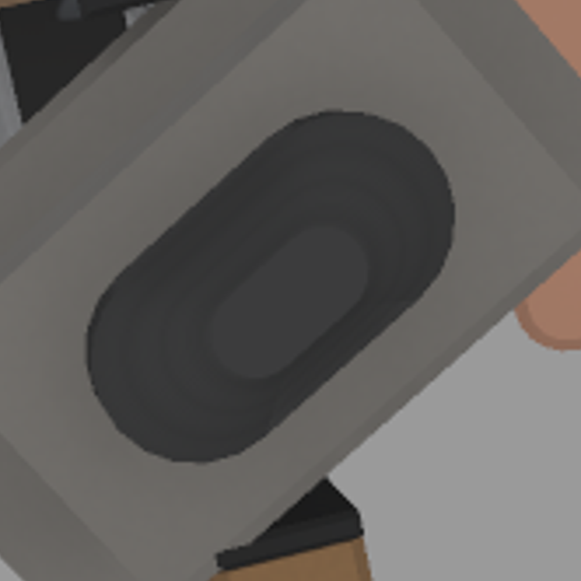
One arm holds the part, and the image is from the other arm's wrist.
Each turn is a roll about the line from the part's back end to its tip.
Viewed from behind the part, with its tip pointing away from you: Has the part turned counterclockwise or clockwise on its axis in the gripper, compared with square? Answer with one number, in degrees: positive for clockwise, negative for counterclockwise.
29
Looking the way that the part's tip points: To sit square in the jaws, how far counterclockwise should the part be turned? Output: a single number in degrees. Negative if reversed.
29
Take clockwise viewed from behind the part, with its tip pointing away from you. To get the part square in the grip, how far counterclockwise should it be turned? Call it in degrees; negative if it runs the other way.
29
